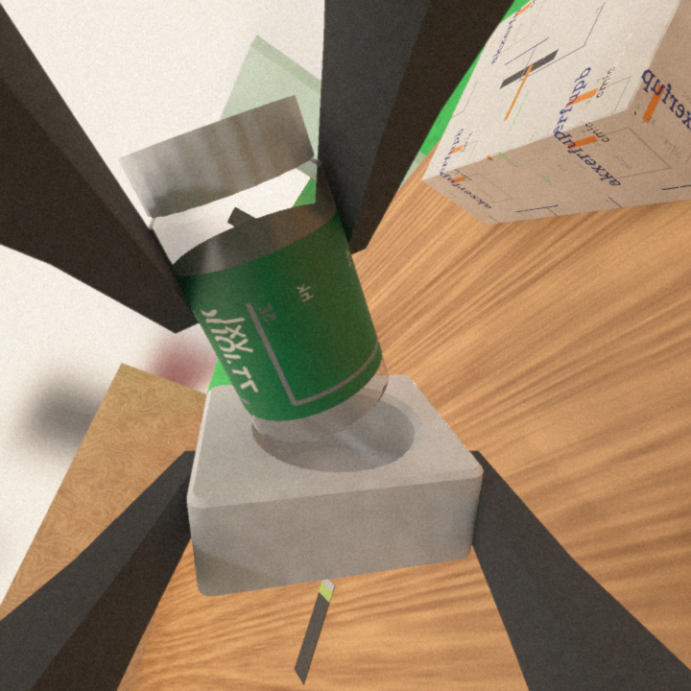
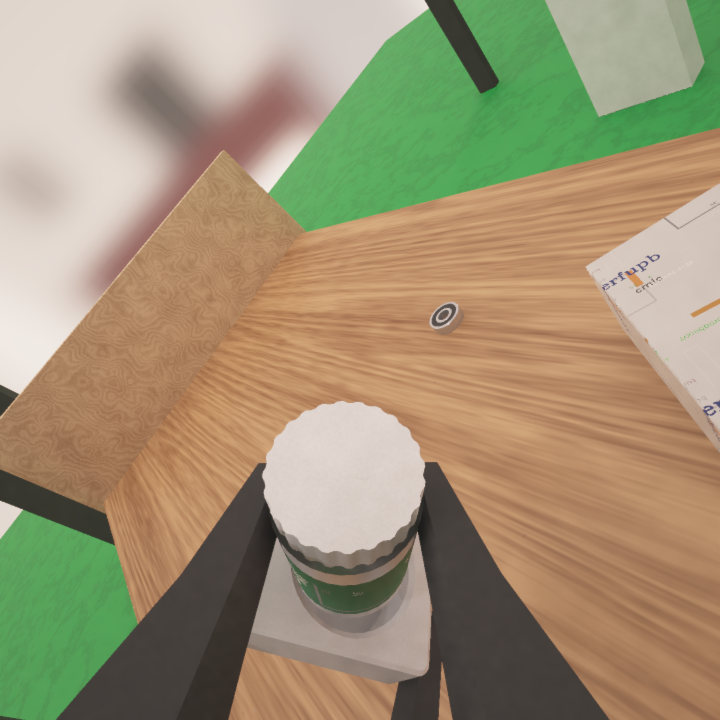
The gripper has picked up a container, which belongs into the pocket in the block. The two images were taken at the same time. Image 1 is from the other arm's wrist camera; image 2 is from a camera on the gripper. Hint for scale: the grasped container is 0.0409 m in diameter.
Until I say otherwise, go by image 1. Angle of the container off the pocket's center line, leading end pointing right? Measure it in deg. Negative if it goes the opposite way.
+19.1

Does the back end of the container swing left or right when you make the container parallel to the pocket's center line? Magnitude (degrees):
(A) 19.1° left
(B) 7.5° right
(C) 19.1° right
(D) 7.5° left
C

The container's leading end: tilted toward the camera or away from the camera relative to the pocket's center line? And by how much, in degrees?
Away, 9.4°

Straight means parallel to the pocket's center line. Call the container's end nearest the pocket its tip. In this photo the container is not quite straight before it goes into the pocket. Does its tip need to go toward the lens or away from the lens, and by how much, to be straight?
Toward the lens, 9.4°

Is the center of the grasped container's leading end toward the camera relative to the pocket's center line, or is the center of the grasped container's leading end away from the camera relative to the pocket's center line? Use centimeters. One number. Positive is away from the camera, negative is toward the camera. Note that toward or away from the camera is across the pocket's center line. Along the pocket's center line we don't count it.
-0.2

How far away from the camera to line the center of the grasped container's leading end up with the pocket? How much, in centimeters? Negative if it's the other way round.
+0.2

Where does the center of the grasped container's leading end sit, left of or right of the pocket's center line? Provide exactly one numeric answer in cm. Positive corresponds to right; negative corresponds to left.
-0.5

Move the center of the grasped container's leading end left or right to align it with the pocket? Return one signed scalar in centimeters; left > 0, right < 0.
-0.5
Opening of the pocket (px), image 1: [337, 420]
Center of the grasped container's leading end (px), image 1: [321, 395]
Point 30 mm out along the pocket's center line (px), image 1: [339, 325]
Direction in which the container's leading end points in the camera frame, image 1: [0.30, 0.83, 0.48]
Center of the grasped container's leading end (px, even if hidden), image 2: [350, 555]
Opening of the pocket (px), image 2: [355, 562]
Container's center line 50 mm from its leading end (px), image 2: [346, 504]
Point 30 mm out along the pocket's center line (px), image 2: [386, 536]
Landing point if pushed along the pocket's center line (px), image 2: [342, 563]
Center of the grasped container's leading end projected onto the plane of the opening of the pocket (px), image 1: [321, 424]

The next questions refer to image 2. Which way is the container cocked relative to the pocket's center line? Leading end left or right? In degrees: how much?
Right, 21.0°

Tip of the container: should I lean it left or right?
Left.
